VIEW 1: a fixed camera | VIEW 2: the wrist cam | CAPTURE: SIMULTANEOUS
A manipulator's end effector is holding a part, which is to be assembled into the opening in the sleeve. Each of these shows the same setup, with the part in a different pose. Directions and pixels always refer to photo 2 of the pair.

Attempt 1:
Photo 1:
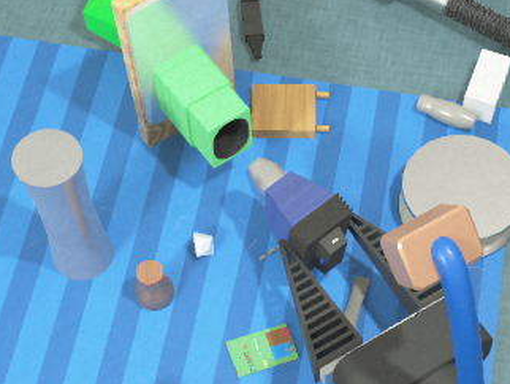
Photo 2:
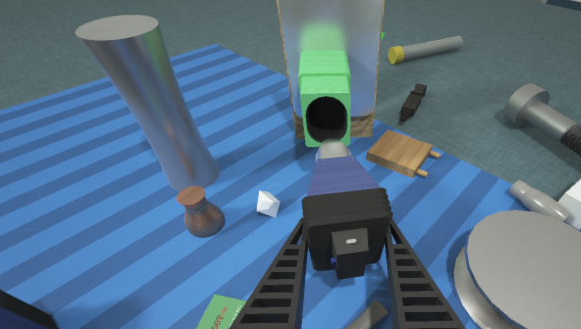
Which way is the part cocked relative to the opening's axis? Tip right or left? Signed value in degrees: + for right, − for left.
-4.8
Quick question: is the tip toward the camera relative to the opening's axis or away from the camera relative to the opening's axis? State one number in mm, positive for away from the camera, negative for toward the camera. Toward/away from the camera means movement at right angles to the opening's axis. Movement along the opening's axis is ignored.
5
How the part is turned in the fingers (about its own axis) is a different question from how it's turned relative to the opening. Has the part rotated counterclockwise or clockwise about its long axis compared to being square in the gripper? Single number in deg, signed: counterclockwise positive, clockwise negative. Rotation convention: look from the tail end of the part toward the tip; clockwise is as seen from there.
-1.0
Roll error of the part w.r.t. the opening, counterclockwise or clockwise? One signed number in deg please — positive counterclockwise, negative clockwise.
0.8
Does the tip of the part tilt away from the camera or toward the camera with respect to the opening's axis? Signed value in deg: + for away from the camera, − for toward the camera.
-8.7
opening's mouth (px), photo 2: [326, 121]

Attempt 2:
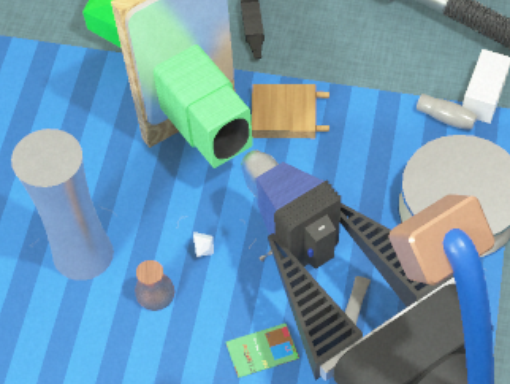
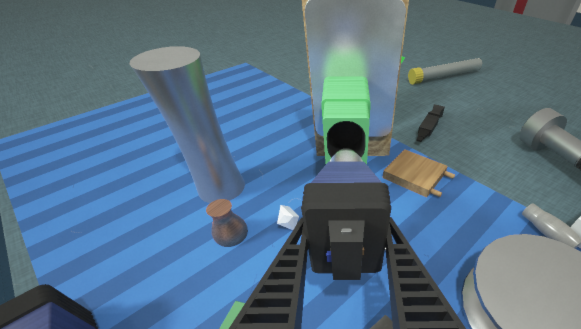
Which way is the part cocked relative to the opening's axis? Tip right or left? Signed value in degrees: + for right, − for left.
-0.1
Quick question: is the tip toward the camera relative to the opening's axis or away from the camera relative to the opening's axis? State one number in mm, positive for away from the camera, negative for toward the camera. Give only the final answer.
-1
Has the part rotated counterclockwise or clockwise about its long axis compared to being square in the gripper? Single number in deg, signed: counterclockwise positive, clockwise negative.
0.0
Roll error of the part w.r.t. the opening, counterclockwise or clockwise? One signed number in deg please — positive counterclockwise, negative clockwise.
0.0
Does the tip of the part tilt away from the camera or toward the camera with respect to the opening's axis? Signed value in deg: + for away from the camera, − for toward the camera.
0.0
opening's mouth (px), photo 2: [346, 143]
